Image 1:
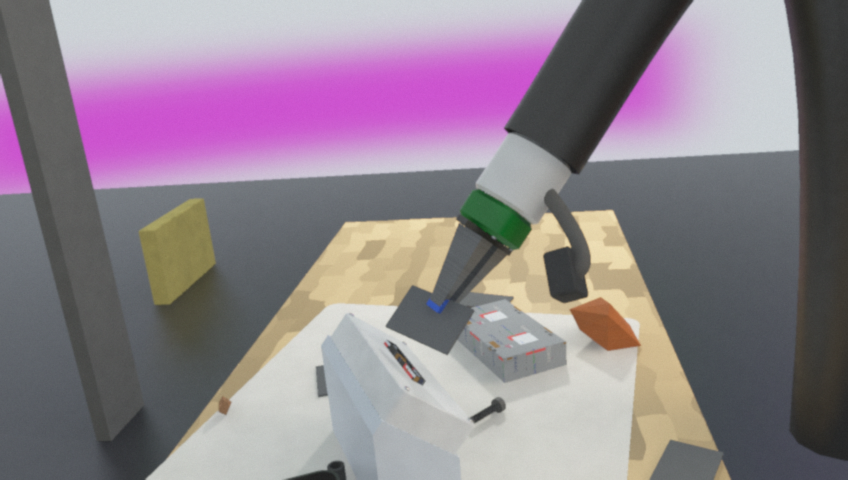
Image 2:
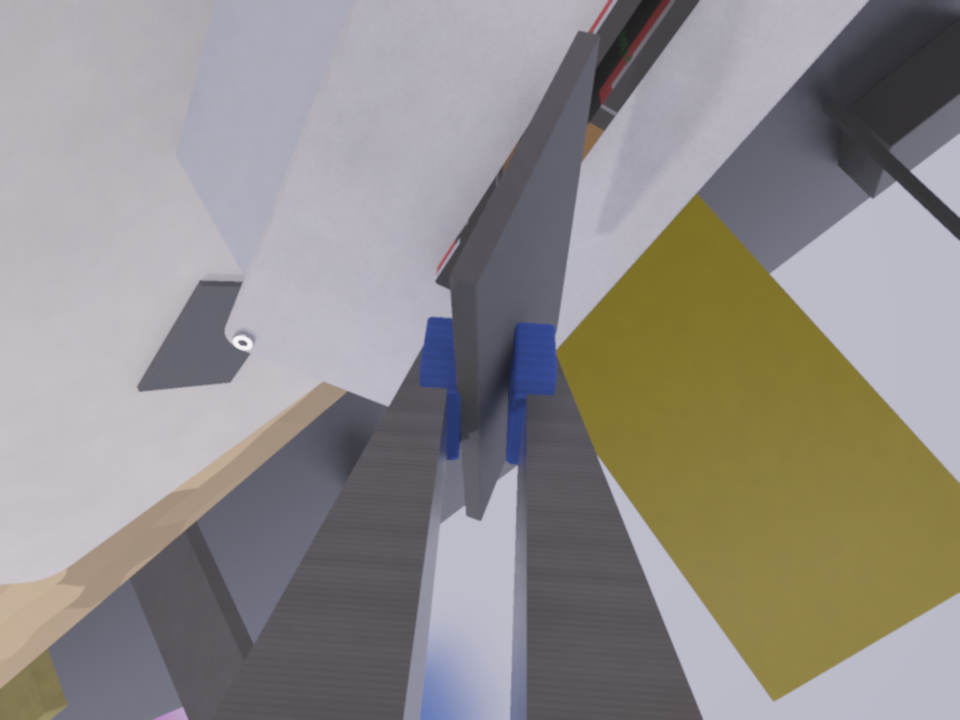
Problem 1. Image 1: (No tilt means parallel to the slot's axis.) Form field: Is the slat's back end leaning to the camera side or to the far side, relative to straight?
The back end leans 22° to the far side.
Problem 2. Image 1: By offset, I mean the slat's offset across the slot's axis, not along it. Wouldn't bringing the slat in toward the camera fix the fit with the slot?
No
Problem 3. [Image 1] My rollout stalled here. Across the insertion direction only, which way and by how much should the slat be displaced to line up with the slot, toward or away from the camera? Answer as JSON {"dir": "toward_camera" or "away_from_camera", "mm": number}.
{"dir": "away_from_camera", "mm": 3}
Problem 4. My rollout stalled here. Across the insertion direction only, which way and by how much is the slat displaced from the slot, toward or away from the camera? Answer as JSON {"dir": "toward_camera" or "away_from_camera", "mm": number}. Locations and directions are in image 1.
{"dir": "toward_camera", "mm": 3}
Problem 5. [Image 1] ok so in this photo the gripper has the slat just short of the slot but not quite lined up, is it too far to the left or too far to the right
too far to the left
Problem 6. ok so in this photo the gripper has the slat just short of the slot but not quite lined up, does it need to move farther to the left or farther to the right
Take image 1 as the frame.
farther to the right
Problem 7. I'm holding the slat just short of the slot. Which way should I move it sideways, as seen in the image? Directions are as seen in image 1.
Right.
